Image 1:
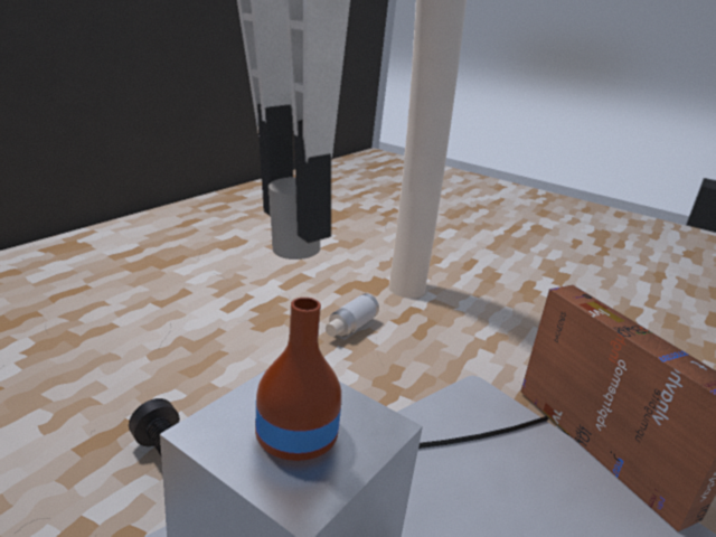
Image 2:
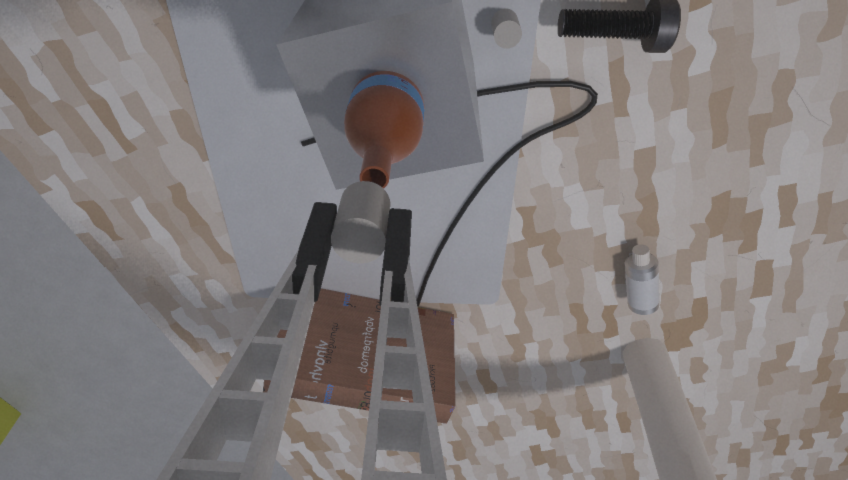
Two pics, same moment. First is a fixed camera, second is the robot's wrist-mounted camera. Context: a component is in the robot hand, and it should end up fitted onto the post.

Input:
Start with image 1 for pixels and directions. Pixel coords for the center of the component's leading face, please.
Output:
[296, 249]
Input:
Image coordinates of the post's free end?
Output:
[305, 303]
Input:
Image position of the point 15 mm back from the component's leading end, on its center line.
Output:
[295, 207]
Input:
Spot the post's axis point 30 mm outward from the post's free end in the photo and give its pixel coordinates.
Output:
[311, 226]
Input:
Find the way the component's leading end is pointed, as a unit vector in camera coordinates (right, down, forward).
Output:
[-0.02, 0.88, 0.47]
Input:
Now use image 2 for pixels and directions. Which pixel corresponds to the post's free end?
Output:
[374, 179]
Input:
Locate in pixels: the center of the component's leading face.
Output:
[365, 202]
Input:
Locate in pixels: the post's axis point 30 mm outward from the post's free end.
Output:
[365, 229]
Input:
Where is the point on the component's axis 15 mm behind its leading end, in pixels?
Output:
[360, 227]
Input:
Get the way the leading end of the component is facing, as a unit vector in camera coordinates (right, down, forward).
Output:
[0.01, -0.56, 0.83]
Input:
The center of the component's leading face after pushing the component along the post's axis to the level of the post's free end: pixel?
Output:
[372, 165]
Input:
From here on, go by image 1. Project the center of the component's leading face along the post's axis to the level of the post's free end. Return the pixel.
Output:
[293, 308]
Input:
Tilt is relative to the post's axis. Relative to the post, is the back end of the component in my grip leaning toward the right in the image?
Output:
No
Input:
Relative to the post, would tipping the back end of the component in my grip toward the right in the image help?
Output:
Yes
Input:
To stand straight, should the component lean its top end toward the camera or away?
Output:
away
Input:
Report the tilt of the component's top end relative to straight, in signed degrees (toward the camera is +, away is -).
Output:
+2°
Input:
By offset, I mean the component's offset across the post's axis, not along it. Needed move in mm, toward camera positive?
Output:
-3.6 mm
